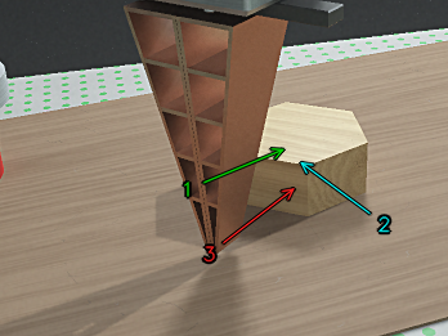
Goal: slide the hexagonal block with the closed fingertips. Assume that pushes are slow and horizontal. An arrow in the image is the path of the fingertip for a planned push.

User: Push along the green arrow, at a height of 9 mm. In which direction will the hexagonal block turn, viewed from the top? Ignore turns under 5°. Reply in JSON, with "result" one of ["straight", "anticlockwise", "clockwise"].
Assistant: {"result": "clockwise"}

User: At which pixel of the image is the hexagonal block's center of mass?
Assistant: (296, 155)

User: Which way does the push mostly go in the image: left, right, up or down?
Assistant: right
